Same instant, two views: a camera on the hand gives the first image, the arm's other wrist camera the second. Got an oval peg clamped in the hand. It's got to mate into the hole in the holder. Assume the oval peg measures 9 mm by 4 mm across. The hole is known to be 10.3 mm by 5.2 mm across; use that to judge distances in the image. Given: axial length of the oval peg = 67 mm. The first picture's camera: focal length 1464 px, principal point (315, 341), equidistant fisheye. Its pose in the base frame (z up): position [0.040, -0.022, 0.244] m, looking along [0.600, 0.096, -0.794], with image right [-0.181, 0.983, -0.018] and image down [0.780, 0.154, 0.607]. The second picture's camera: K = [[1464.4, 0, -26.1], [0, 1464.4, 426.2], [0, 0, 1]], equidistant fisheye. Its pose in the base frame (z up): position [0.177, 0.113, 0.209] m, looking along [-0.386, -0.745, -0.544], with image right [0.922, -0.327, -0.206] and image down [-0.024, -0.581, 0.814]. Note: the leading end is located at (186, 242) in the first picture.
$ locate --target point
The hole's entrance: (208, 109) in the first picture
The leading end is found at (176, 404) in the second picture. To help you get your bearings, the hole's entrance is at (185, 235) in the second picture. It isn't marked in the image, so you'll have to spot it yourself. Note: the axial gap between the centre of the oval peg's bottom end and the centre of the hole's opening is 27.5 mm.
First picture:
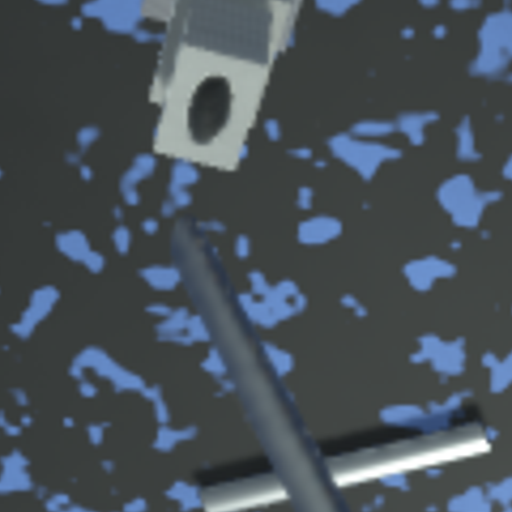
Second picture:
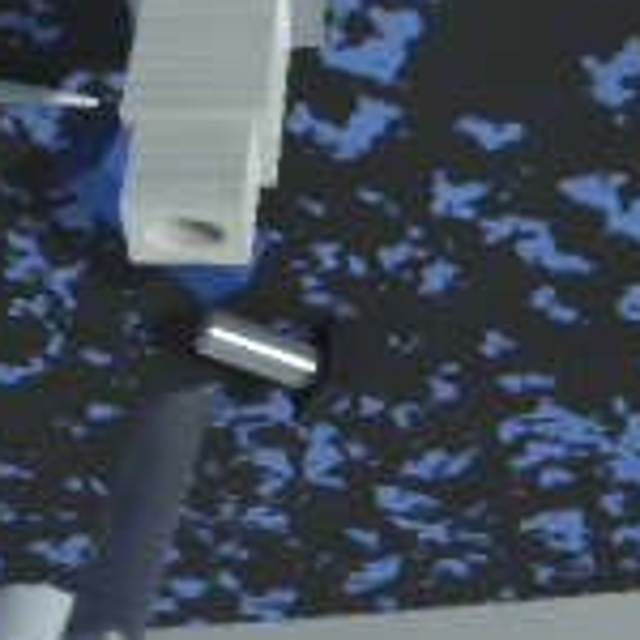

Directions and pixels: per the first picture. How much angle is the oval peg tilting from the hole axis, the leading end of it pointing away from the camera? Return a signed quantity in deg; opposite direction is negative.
-3
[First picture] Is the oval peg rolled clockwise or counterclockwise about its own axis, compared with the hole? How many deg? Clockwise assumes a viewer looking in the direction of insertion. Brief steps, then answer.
Across its leading end, its midline runs from (173, 245) to (198, 239)
Matched to the hole, that would run from (174, 242) to (198, 242)
So it's rolled about 17° counterclockwise
=> Counterclockwise, 17°
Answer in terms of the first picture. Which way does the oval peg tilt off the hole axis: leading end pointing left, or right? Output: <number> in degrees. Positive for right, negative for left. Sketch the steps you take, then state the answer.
Leading end at (186, 242)
30 mm back along its center line: (280, 428)
If it were straight, that would be at (158, 415)
The difference has a component of 123.5 px right
At about 10.25 px/mm, that's 123.5 / 10.25 = 12.0 mm
Its tail end leans asin(12.0 / 30) = 24° that way, so its leading end points left
=> -24
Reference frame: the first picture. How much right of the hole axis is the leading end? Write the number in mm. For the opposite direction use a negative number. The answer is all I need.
-0.1
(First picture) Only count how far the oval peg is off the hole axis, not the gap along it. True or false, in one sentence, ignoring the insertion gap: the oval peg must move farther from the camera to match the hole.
False, it must not move farther from the camera.
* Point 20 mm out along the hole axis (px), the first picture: (195, 191)
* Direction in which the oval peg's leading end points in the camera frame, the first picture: [-0.37, -0.66, 0.66]
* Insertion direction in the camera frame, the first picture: [0.02, -0.61, 0.79]
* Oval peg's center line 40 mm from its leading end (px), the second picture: (110, 609)
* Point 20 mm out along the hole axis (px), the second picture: (166, 355)
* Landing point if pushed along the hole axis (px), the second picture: (202, 234)
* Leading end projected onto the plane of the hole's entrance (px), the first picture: (205, 124)
